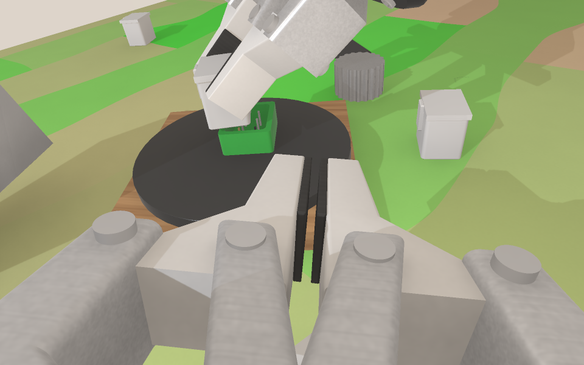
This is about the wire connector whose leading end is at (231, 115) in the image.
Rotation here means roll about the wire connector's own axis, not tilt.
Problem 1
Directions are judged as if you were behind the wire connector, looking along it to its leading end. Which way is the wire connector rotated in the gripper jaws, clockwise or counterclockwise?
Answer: clockwise

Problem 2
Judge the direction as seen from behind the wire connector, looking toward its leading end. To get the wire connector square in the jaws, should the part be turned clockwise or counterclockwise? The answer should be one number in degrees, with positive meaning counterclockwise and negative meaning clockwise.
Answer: 14.1
